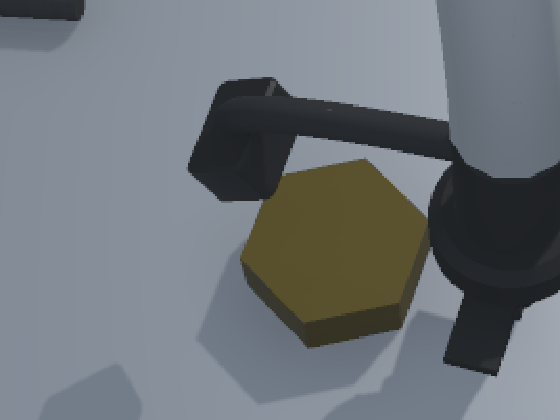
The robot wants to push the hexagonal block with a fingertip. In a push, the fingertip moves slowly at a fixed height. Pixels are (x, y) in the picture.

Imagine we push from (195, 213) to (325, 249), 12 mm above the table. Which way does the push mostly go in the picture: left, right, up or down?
right

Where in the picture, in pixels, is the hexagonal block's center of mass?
(337, 252)

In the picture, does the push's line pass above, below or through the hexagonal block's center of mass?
Through it

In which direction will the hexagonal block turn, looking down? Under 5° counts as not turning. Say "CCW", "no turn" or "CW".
no turn
